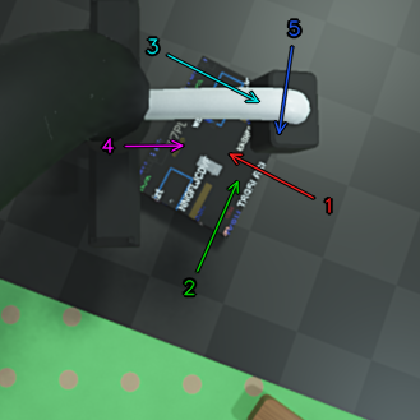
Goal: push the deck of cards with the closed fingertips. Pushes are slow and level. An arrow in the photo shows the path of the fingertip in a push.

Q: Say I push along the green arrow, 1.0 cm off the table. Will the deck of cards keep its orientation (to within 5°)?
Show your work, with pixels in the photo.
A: The push goes from (197, 271) to (237, 181).
In the photo, it goes mostly up.
The center of mass is at (214, 147).
The push's line passes right of the center of mass.
Pushing up, right of the center of mass, turns it counterclockwise.
Answer: No.
